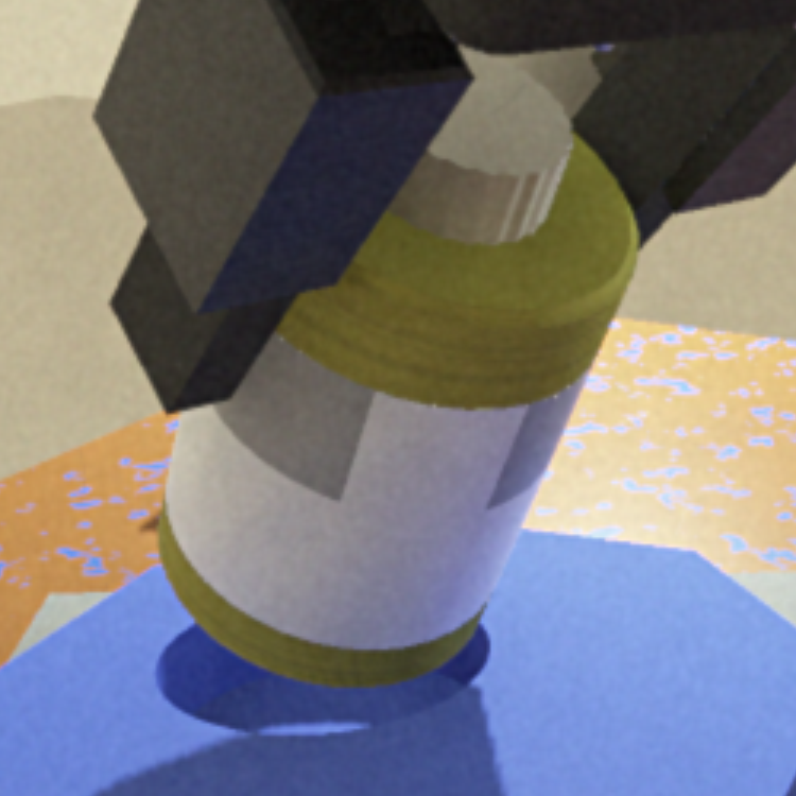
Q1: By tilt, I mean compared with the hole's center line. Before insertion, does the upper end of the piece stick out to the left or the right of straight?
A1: right
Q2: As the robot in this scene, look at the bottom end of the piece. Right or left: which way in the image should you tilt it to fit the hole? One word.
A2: right
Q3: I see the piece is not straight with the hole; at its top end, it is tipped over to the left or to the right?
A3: It is tipped to the right.
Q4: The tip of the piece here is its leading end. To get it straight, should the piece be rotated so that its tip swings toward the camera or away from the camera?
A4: Toward the camera
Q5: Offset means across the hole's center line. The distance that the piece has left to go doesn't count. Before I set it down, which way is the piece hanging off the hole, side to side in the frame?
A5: Right
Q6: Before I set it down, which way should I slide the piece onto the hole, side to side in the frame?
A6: Left
